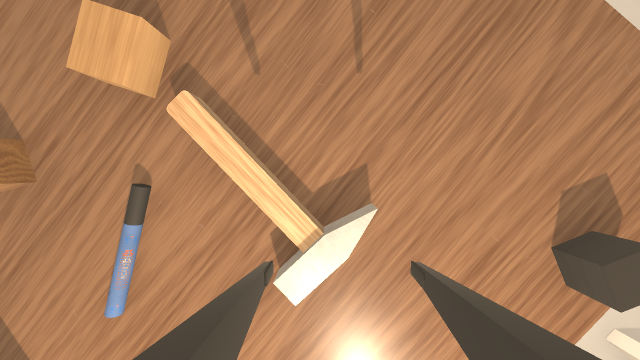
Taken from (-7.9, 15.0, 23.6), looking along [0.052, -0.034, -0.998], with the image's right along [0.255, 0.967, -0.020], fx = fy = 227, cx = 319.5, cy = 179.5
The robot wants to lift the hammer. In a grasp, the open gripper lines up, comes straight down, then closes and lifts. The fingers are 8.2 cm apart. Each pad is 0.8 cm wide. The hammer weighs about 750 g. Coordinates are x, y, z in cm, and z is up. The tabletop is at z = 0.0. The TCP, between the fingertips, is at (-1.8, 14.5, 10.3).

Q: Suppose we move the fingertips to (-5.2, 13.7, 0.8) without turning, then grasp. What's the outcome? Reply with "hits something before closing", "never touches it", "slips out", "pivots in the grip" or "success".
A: hits something before closing

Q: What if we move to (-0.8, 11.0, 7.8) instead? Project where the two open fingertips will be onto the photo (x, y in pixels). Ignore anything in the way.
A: (238, 274) and (352, 275)

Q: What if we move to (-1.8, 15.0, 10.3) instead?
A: (281, 264) and (419, 265)

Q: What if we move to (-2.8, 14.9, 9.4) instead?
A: (278, 243) and (407, 243)

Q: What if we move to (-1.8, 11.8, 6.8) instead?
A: (250, 254) and (359, 255)

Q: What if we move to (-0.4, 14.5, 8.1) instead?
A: (285, 271) and (403, 272)

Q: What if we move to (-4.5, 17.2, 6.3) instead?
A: (310, 201) and (418, 201)

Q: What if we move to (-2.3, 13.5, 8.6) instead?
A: (263, 251) and (384, 252)

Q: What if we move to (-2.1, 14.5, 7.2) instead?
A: (283, 244) and (394, 244)
